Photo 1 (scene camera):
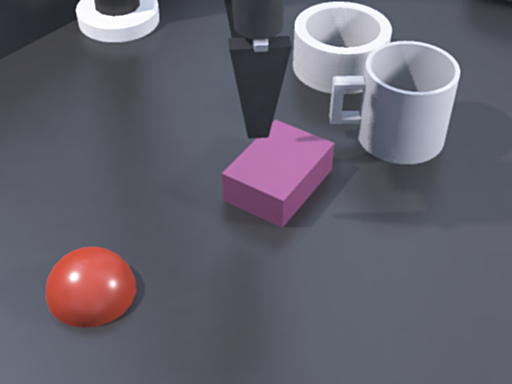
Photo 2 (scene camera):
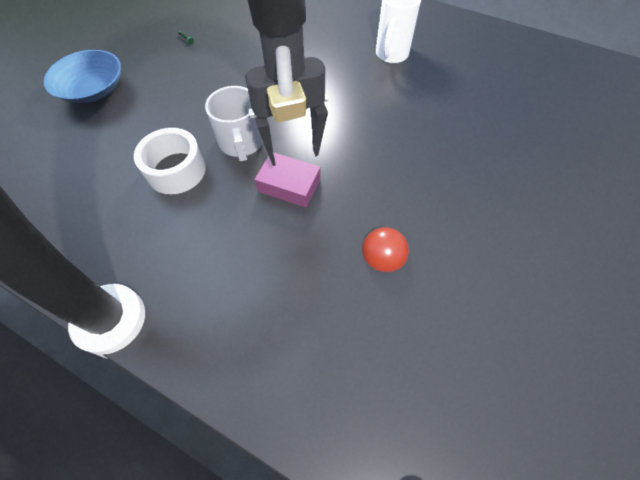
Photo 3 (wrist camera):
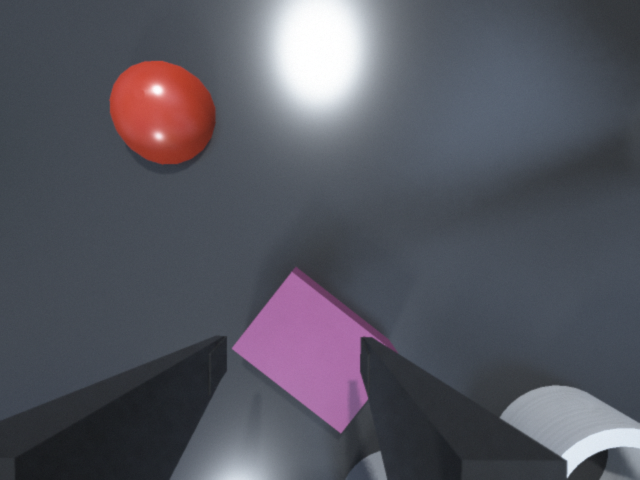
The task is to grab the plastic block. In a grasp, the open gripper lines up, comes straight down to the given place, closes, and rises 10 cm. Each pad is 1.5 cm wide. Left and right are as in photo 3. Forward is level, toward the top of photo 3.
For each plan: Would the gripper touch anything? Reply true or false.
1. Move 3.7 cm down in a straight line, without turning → false
